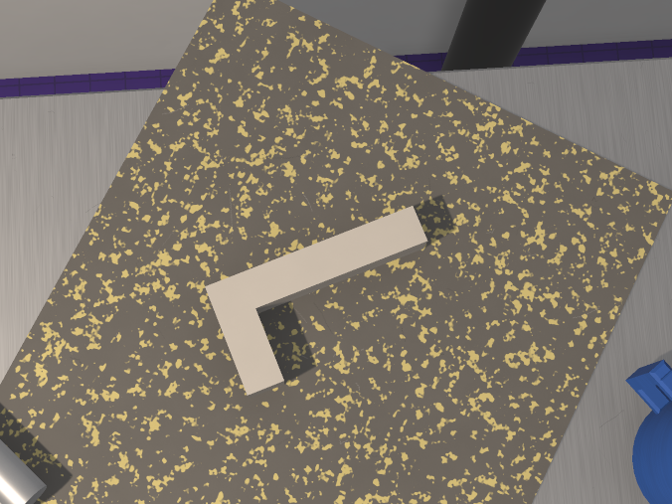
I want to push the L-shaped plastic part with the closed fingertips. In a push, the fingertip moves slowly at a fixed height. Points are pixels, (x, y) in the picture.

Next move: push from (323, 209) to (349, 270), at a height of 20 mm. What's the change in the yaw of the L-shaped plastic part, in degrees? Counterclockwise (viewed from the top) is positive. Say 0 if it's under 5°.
-19

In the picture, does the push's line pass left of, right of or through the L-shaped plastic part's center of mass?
Right of it

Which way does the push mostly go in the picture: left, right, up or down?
down
